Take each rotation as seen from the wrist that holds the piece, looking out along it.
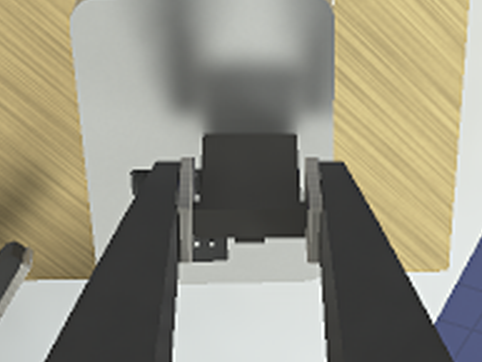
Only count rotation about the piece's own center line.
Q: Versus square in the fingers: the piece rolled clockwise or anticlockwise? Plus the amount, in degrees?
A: 0°
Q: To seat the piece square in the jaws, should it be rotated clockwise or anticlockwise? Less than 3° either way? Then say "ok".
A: ok
